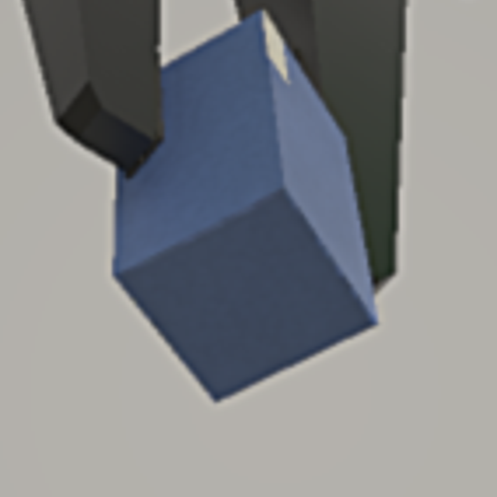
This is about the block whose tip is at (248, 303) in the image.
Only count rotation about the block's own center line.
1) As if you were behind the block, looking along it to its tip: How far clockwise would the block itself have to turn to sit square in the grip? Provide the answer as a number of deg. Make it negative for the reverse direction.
22
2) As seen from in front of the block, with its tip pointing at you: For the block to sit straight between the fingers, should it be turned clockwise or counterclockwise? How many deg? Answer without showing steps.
counterclockwise, 22°
